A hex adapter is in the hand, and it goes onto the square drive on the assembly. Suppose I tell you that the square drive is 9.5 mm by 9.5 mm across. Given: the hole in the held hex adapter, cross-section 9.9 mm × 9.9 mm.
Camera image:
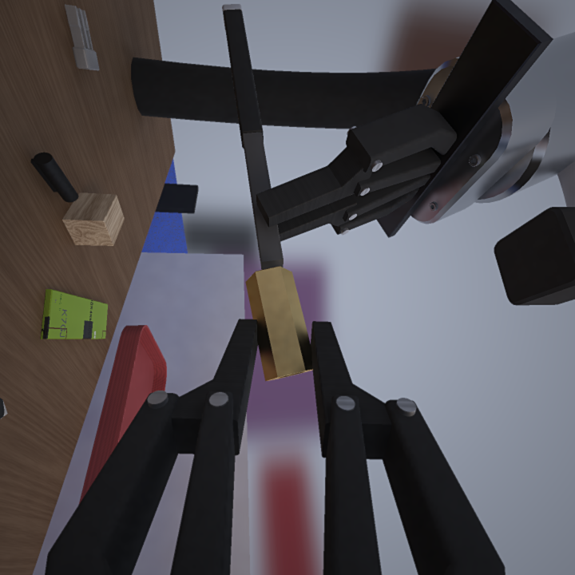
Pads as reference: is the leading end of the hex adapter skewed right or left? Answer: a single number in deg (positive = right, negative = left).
-15

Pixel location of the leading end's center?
[268, 276]

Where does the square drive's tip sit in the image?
[272, 265]

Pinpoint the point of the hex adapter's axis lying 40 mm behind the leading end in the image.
[290, 373]

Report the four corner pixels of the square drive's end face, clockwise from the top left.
[260, 262], [283, 259], [283, 268], [261, 270]

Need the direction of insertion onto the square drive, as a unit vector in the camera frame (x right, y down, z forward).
[-0.16, -0.94, 0.31]

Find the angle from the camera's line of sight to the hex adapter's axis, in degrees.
69°

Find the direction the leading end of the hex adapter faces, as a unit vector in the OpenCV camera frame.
[-0.23, -0.92, 0.31]

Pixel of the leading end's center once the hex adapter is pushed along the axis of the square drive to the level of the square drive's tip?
[267, 265]

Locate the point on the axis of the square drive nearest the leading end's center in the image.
[273, 275]
